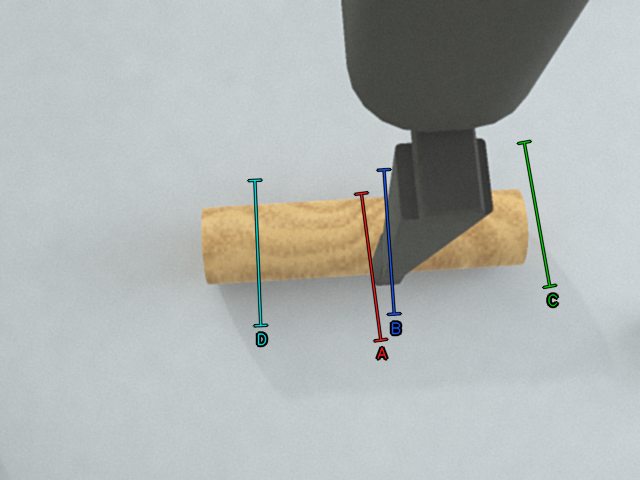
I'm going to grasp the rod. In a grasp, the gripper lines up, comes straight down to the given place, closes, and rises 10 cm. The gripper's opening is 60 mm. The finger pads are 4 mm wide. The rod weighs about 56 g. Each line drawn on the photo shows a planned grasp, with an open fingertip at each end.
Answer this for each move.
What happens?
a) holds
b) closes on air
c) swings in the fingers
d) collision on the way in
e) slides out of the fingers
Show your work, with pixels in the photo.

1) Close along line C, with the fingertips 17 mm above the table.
Open fingertips: [524, 142] and [549, 286]
Way in: clear.
Between the pads: nothing. They close 5 mm to the side of it.
Answer: b
